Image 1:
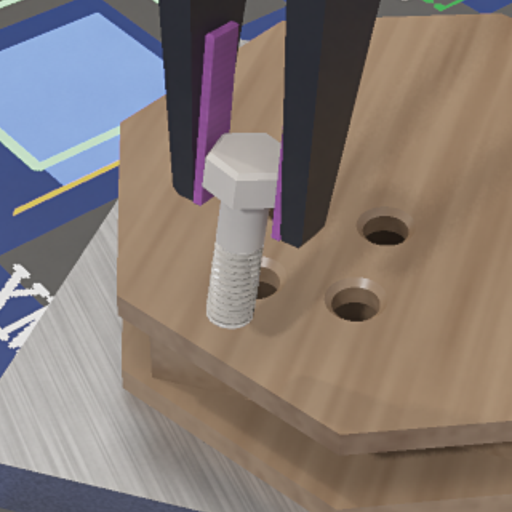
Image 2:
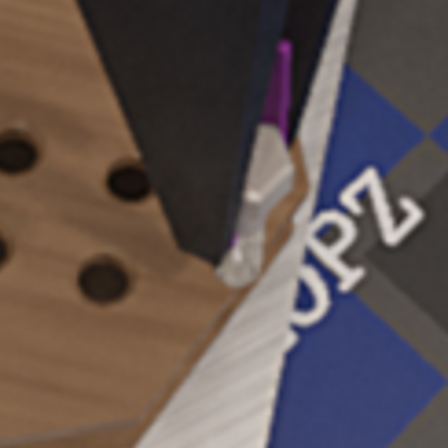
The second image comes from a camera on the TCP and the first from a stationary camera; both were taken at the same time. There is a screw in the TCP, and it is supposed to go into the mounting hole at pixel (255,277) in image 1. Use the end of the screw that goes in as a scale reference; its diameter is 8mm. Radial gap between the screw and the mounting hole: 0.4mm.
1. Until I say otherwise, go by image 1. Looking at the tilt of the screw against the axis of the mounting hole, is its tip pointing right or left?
left

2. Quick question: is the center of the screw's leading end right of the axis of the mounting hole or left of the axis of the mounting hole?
left

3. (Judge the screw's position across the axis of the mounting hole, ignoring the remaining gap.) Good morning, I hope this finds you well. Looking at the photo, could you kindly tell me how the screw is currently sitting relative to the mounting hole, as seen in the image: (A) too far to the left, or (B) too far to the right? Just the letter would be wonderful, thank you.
A

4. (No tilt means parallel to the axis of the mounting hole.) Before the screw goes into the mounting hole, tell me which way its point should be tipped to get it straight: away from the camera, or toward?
Away

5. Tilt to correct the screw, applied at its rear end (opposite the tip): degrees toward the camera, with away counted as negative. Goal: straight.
3.9°

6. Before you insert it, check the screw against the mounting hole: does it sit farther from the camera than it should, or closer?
Closer

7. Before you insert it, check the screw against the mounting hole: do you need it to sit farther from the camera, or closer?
Farther
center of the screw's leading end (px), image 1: [229, 314]
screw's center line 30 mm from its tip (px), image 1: [250, 164]
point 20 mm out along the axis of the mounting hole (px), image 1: [255, 191]
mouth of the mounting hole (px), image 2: [103, 275]
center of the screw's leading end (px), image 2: [236, 265]
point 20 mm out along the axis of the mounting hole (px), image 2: [105, 227]
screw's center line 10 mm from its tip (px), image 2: [238, 234]
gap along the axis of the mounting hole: 11.0 mm
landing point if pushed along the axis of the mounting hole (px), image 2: [229, 289]
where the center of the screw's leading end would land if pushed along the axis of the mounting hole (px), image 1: [230, 362]

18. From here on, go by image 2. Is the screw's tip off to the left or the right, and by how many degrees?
The right, 5.6°

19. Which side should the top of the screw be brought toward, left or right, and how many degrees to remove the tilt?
Right, 5.6°

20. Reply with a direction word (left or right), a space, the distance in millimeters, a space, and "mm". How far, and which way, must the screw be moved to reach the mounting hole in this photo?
left 21.0 mm
